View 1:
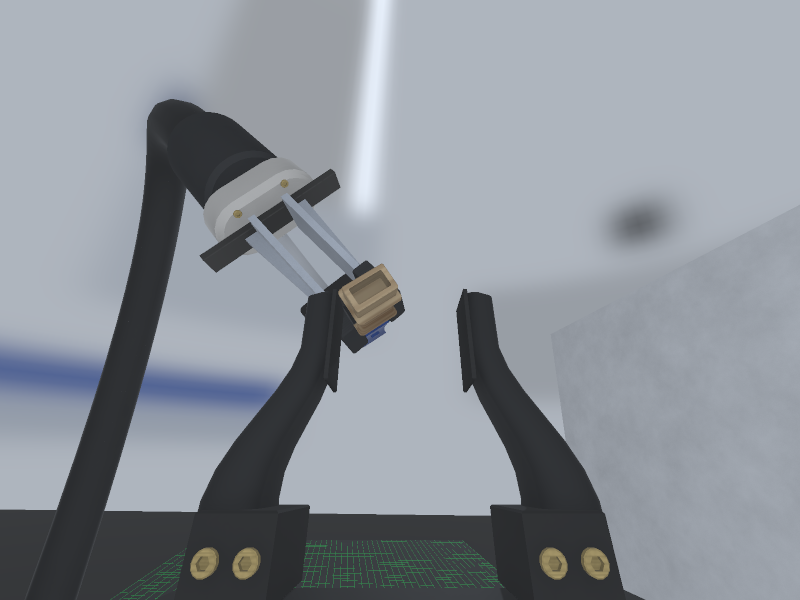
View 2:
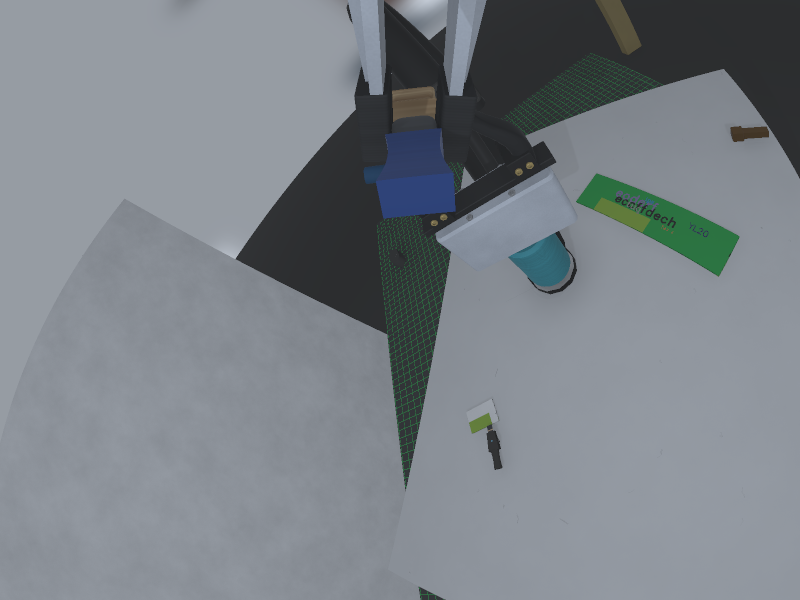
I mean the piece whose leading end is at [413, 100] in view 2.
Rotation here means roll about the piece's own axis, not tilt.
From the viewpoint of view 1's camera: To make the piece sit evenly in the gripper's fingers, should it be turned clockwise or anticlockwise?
Anticlockwise

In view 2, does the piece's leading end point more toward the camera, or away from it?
Away
